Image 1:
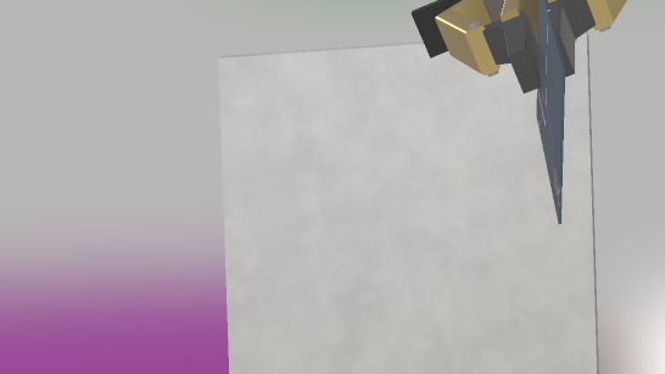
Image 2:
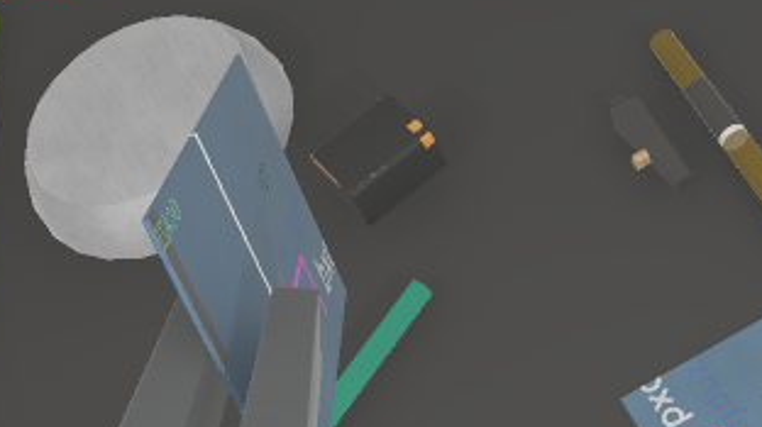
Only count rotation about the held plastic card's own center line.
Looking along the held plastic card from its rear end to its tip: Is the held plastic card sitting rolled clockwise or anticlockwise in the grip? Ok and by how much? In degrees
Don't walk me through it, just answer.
anticlockwise, 22°
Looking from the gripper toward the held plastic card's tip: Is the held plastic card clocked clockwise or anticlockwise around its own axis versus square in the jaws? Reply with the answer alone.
anticlockwise
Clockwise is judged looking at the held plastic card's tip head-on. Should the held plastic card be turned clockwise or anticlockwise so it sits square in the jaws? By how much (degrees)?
anticlockwise, 22°
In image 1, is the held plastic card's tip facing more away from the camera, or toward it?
toward
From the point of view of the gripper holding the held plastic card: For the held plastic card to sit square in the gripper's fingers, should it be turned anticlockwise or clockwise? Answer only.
clockwise
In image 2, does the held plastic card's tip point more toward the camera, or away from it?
away
